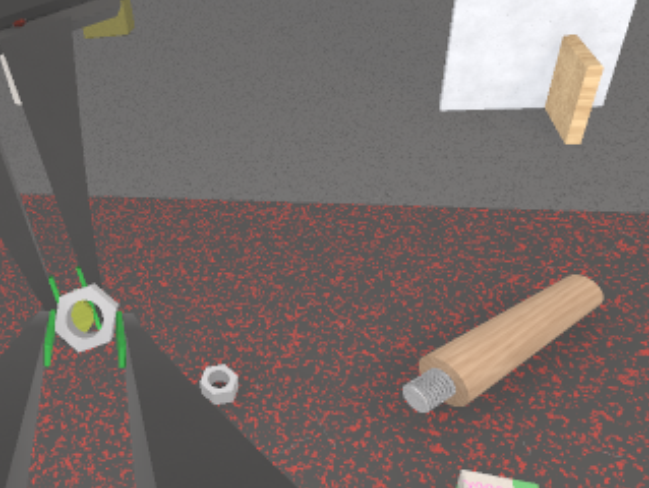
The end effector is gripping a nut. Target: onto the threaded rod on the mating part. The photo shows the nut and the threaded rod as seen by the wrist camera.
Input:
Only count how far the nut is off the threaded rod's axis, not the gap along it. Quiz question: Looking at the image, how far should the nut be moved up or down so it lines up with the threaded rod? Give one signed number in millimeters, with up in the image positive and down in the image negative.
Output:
-2.2 mm

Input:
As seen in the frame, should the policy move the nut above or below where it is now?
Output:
Below

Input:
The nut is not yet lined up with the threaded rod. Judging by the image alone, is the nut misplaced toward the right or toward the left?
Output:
Toward the right

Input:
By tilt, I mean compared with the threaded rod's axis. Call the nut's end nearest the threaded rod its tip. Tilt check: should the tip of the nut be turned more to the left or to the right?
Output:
left

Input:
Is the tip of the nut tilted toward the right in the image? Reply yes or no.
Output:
yes
